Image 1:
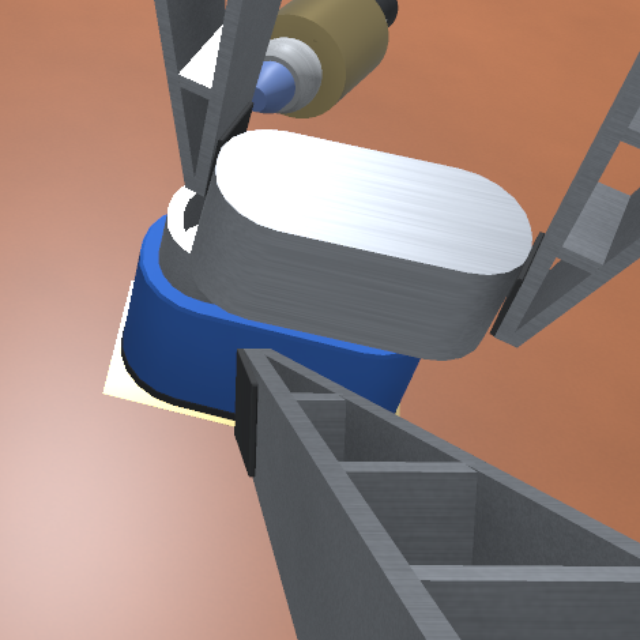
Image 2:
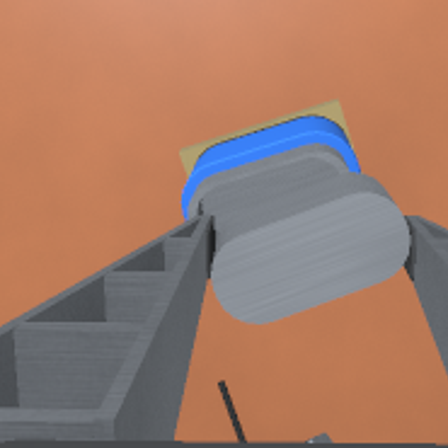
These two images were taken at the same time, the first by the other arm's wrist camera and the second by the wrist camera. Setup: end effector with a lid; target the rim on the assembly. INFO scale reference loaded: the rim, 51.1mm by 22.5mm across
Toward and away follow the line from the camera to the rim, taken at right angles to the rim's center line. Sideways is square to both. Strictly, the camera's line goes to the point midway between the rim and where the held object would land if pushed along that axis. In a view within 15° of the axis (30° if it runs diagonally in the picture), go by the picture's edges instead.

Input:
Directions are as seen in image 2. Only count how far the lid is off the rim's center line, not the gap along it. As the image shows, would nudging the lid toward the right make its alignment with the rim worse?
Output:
Yes
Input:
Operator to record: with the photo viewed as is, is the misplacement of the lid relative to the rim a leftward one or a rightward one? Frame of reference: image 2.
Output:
Rightward
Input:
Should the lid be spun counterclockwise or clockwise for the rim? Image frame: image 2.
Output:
Clockwise
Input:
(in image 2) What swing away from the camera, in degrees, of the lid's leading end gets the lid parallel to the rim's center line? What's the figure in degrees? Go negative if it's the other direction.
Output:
-1.7
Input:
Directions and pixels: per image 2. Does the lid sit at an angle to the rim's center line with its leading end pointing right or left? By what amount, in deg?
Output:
1.2° left
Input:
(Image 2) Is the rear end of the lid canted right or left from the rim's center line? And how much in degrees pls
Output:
1.2° right
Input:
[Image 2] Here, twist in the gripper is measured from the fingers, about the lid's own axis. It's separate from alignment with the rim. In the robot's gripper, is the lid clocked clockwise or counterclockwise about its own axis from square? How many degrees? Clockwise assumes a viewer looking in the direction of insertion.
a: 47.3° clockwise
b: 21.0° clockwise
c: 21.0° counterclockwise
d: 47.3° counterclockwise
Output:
c
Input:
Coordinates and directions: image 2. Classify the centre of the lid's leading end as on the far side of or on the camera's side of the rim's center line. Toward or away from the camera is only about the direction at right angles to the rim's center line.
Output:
far side
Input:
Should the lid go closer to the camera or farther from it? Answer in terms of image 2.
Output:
Closer
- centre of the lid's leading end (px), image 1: (336,287)
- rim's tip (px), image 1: (299,239)
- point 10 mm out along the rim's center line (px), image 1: (311,202)
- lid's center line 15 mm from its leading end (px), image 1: (359,230)
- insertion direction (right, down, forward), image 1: [-0.08, 0.72, 0.69]
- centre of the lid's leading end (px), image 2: (305,231)
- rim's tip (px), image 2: (270,203)
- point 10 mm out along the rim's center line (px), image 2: (269,213)
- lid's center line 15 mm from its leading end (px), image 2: (308,248)
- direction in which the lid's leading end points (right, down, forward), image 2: [-0.01, -0.14, 0.99]
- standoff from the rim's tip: 1.3 mm
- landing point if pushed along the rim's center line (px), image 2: (305,229)
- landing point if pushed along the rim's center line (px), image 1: (334,291)
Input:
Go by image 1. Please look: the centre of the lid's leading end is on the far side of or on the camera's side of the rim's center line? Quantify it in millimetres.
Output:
9.9 mm to the camera's side
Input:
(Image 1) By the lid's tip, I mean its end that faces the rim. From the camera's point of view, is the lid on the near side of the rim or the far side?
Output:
The near side.
